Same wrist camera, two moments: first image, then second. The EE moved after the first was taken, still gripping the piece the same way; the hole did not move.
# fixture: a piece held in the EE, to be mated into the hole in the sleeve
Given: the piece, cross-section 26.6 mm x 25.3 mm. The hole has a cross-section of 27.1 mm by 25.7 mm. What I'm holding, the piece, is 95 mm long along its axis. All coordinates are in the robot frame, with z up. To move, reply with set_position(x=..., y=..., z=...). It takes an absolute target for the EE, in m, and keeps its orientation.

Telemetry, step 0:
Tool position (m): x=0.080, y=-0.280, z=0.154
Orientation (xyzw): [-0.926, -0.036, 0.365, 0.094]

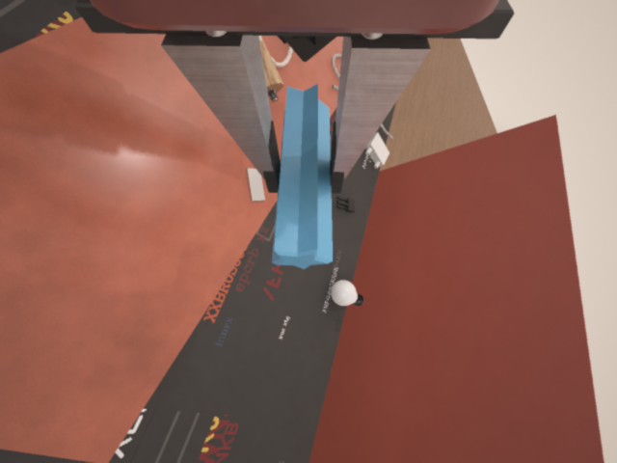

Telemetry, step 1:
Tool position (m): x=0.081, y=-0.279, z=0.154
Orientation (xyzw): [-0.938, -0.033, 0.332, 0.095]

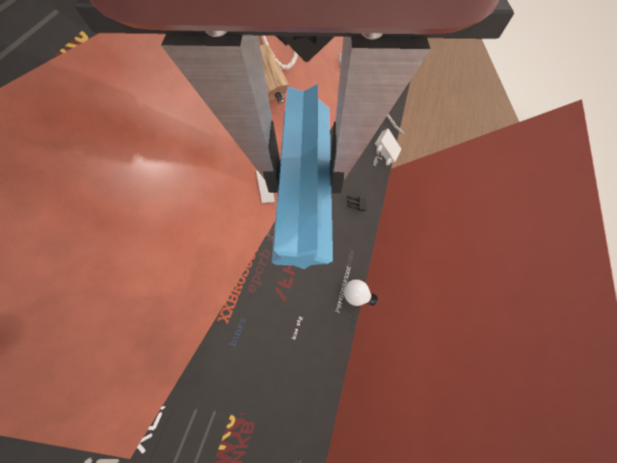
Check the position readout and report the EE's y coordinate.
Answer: -0.279
